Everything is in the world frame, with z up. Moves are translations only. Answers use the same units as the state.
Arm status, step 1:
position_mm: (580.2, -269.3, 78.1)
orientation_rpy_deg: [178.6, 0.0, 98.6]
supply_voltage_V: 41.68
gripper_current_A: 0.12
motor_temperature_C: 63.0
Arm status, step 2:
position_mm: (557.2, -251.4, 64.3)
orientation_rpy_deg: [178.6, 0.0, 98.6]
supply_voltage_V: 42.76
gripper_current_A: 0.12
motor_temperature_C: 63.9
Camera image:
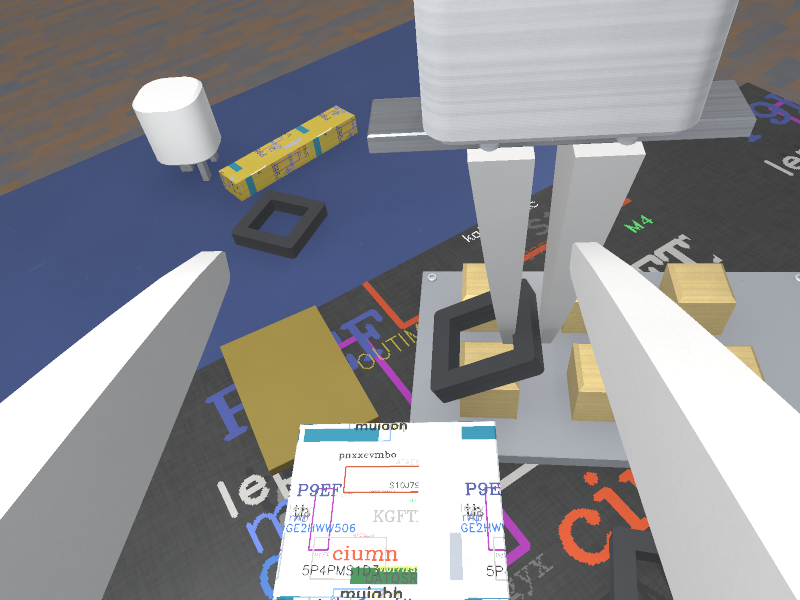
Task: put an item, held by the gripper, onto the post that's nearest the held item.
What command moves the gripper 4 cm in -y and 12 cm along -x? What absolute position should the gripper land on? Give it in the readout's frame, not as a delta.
(437.2, -291.4, 64.3)
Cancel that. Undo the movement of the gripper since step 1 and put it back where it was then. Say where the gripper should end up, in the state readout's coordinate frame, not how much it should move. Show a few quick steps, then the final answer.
Now at (557.2, -251.4, 64.3)
Move by (23.0, -17.9, 13.8)
x: 557.2 + 23.0 = 580.2
y: -251.4 - 17.9 = -269.3
z: 64.3 + 13.8 = 78.1
Answer: (580.2, -269.3, 78.1)
